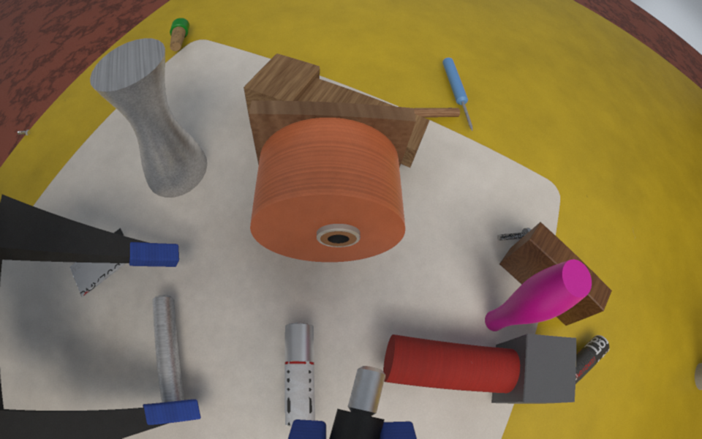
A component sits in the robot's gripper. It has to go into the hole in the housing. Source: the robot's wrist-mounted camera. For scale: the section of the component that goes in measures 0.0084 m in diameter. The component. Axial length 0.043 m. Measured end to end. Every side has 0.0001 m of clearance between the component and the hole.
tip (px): [372, 368]
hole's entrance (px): [338, 239]
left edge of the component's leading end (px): [362, 366]
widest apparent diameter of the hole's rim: 22 px
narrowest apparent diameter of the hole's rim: 9 px
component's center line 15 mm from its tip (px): [360, 417]
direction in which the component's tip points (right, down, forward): [0.24, -0.83, 0.51]

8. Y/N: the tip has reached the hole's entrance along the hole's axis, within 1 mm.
no
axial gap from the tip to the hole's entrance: 50.9 mm
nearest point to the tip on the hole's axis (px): [339, 372]
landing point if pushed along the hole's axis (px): [367, 213]
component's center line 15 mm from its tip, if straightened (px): [373, 418]

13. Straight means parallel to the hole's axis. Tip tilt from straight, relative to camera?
4° away from the camera.

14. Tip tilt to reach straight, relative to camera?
4° toward the camera.

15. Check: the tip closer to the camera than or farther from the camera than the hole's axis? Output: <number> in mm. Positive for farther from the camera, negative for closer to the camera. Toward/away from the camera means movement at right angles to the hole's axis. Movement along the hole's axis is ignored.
-20.8

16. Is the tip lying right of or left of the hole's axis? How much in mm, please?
10.5 mm right

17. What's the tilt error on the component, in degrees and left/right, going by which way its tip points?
15° right

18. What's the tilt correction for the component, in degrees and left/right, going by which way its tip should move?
15° left
